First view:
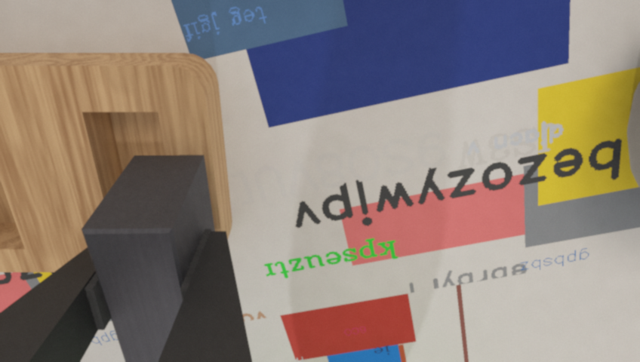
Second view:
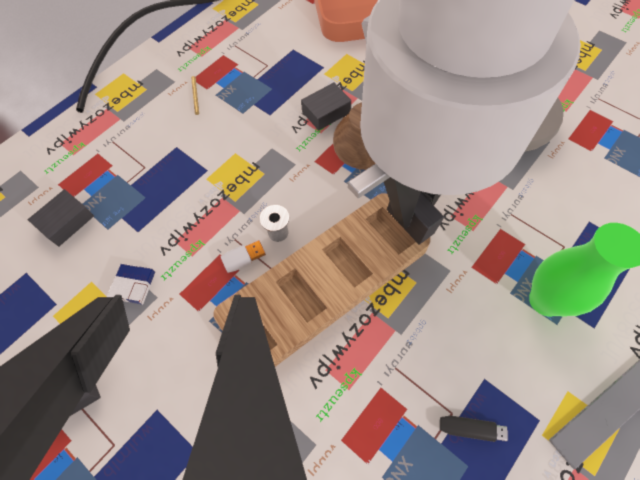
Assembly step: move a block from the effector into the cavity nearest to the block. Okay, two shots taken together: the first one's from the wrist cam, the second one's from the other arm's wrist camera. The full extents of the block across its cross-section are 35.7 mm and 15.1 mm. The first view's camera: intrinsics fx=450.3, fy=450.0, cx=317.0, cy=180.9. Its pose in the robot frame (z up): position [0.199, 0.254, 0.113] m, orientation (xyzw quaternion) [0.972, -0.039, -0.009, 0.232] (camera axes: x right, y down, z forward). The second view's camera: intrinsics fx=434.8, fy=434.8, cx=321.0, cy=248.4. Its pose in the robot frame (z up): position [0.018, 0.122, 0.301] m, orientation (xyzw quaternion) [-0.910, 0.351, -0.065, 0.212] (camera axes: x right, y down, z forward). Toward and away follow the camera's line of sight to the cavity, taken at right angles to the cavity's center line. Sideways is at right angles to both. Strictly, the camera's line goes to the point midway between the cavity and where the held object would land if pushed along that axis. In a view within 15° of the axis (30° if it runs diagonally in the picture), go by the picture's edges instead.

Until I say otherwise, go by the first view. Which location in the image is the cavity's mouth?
(135, 185)

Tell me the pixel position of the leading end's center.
(182, 220)

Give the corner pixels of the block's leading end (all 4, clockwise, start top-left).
(138, 156), (202, 156), (219, 274), (165, 275)

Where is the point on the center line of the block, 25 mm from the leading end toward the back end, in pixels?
(150, 297)

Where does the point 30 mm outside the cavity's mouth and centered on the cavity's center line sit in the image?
(76, 259)

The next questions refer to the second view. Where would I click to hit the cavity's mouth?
(390, 230)

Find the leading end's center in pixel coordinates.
(409, 222)

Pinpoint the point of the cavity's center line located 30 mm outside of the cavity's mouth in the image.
(395, 209)

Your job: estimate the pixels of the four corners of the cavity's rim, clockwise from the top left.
(365, 219), (382, 206), (416, 241), (398, 254)

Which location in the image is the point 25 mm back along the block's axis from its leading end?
(417, 205)

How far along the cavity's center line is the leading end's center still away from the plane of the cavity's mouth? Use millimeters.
6.7 mm

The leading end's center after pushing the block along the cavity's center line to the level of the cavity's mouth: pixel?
(408, 226)

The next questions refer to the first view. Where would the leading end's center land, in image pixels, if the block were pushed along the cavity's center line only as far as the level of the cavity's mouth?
(189, 206)

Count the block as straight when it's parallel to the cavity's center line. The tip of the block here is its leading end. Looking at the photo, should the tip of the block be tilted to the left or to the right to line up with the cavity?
To the right.

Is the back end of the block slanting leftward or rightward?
It slants rightward.

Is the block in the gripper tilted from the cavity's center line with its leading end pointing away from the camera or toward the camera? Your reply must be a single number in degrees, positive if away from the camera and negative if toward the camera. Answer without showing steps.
-3

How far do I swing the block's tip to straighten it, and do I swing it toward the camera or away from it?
3°, away from the camera

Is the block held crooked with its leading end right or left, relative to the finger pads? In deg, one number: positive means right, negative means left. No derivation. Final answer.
-1

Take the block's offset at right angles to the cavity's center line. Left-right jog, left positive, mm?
13.7 mm

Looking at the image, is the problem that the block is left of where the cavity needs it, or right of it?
It's right of it.
